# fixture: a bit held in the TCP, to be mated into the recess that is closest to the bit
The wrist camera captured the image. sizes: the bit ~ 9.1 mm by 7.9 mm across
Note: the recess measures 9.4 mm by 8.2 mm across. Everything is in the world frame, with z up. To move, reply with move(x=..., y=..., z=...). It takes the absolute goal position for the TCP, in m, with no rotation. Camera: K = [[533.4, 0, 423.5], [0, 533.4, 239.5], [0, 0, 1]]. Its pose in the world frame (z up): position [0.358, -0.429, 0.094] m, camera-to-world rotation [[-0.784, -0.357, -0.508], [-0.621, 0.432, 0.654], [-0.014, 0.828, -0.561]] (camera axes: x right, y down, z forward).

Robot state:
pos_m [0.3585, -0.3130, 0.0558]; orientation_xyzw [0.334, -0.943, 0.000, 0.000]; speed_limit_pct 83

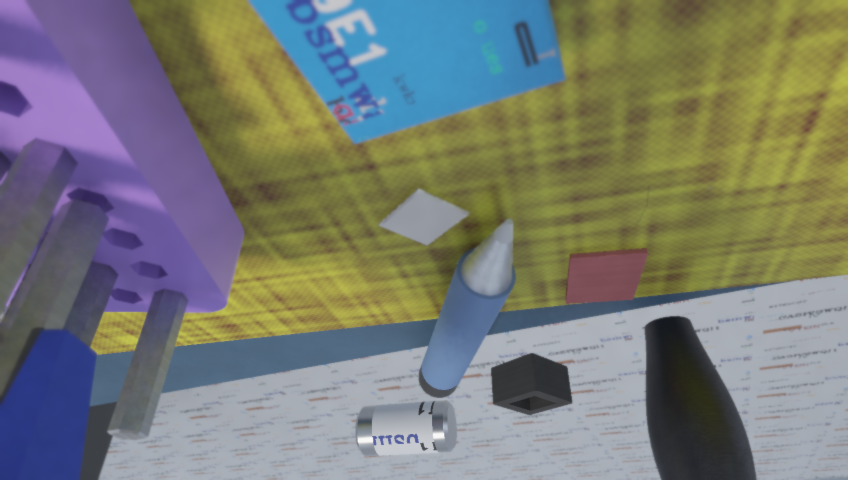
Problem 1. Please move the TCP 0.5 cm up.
move(x=0.3585, y=-0.3130, z=0.0608)
